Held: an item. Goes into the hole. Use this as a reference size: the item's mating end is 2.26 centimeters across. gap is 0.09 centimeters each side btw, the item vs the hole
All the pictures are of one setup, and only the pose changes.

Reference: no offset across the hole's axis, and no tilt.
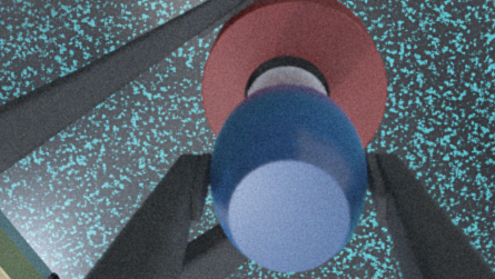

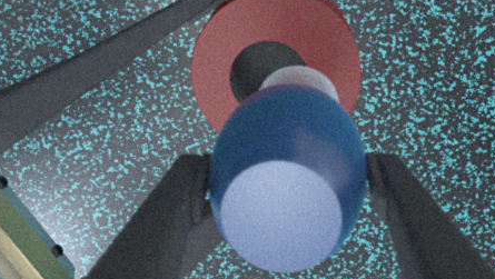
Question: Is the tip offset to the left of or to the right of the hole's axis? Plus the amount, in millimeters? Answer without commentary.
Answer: 9.0 mm right
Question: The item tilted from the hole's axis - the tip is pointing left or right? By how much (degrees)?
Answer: 3 degrees right
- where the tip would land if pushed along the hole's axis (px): [298, 79]
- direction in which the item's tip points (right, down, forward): [0.11, -0.18, 0.98]

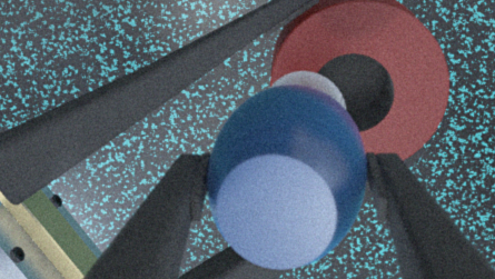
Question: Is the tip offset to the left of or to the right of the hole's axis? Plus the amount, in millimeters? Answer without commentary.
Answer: 14.2 mm left
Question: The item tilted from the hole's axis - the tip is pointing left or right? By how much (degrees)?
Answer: 6 degrees right
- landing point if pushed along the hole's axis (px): [303, 93]
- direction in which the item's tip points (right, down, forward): [0.16, -0.14, 0.98]

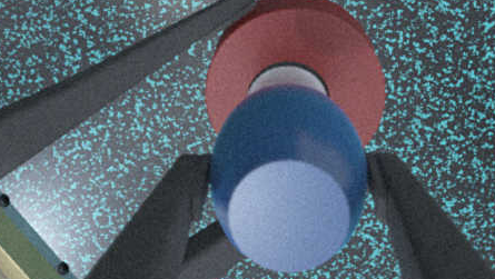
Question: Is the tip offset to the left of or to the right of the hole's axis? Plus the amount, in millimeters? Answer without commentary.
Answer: 0.3 mm left
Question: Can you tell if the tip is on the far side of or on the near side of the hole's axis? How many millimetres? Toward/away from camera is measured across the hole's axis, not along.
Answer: 3.4 mm to the near side
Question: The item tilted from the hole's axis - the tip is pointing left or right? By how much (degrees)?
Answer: 0 degrees
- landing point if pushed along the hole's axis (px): [287, 90]
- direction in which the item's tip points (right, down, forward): [0.04, -0.18, 0.98]

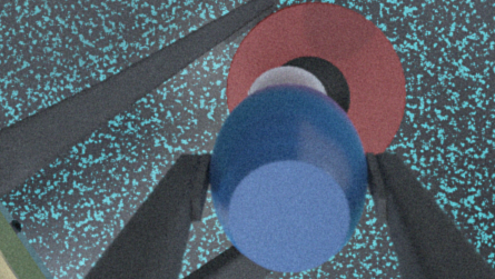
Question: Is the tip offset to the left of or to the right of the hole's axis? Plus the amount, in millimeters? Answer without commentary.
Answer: 6.0 mm left
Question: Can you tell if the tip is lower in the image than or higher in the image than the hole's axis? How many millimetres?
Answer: 0.0 mm
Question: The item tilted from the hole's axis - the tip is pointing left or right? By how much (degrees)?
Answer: 2 degrees left
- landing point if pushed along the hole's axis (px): [288, 97]
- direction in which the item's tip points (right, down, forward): [0.04, -0.18, 0.98]

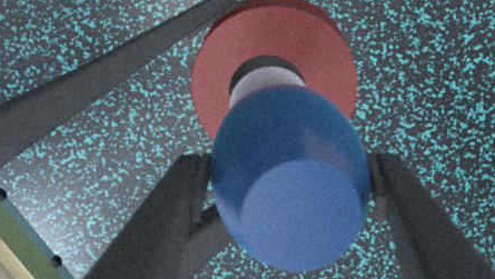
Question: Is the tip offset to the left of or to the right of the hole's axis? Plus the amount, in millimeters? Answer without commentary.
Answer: 1.0 mm right
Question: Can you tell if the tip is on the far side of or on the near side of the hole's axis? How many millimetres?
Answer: 5.1 mm to the near side
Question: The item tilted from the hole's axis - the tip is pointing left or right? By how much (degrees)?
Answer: 7 degrees left
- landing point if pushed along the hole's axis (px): [271, 77]
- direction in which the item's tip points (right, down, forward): [-0.08, -0.17, 0.98]

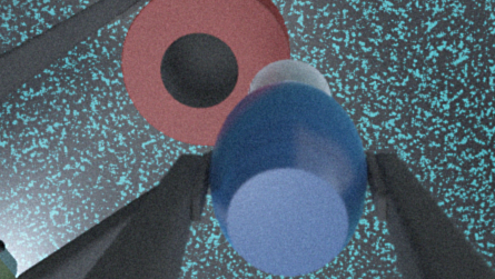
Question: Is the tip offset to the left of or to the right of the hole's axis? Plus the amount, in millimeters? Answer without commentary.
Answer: 27.1 mm right
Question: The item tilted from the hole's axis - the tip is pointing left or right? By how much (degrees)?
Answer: 0 degrees
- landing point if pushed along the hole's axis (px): [288, 72]
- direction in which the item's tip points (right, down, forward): [0.05, -0.23, 0.97]

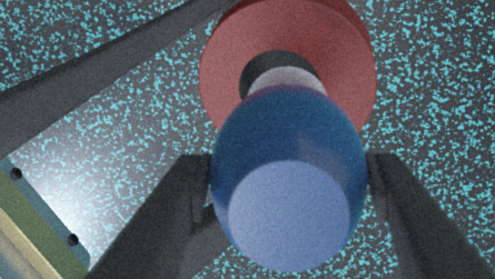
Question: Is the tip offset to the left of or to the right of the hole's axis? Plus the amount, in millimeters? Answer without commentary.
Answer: 2.9 mm right
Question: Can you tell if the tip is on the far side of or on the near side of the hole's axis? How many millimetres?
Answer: 1.5 mm to the near side
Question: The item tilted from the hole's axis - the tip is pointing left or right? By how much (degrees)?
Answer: 3 degrees left
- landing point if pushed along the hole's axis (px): [290, 85]
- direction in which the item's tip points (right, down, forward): [0.04, -0.18, 0.98]
